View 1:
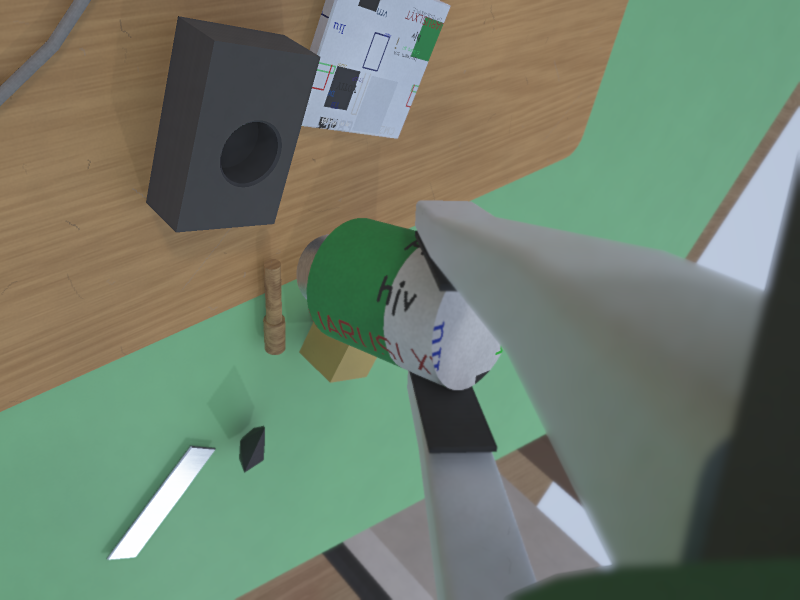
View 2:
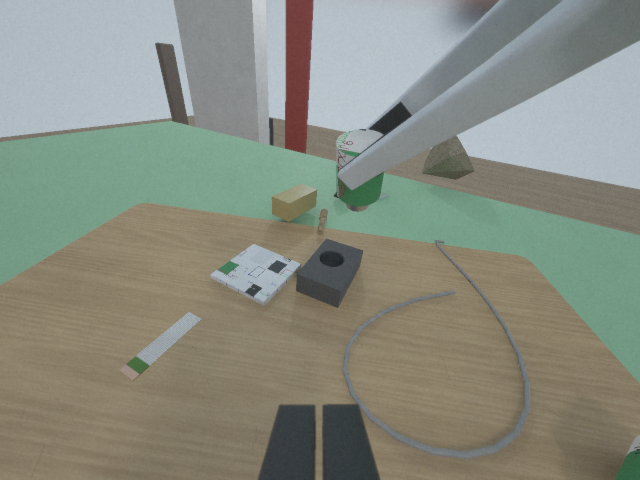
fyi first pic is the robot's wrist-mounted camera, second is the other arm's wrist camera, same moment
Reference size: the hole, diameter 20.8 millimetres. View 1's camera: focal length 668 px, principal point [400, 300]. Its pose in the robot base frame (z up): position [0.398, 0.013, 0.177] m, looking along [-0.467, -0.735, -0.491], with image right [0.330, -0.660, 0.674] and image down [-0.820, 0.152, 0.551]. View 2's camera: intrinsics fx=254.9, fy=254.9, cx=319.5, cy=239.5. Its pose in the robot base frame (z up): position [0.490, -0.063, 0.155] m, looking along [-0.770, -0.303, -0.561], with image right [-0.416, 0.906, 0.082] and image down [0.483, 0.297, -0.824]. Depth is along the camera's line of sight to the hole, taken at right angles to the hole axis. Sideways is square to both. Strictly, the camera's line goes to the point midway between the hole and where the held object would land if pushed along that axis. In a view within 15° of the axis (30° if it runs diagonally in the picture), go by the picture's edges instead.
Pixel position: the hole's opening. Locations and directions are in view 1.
[251, 154]

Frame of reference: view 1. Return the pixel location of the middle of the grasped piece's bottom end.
[322, 268]

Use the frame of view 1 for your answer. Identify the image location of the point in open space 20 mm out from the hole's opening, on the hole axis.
[290, 184]

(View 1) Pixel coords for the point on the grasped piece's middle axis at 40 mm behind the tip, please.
[441, 309]

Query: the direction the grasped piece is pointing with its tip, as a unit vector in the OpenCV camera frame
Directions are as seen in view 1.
[-0.75, -0.26, 0.61]

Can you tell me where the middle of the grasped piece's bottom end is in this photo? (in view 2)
[357, 203]

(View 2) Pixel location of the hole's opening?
[331, 258]

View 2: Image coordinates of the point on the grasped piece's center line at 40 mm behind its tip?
[361, 156]

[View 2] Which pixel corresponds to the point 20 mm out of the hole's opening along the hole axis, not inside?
[334, 239]

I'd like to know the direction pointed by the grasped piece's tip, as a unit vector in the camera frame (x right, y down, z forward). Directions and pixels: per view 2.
[0.06, 0.63, 0.78]

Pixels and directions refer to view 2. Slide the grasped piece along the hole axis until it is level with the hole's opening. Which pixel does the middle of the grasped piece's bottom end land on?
[347, 258]

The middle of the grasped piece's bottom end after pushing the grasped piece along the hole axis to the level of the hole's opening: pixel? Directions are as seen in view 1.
[213, 175]

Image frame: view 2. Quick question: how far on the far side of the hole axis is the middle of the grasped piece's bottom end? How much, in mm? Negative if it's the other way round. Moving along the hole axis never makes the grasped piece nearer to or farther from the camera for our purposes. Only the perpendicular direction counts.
4

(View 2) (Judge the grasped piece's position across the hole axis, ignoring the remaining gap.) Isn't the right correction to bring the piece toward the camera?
Yes

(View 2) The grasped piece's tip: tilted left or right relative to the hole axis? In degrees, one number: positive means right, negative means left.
5

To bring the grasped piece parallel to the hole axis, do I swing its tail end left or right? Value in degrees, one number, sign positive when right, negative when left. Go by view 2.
5

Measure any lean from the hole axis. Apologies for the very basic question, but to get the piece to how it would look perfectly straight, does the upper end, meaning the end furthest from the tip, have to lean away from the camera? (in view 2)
Yes

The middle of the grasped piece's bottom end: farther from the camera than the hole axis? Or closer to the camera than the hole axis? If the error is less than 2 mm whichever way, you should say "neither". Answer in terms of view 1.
closer

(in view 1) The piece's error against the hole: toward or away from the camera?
Toward
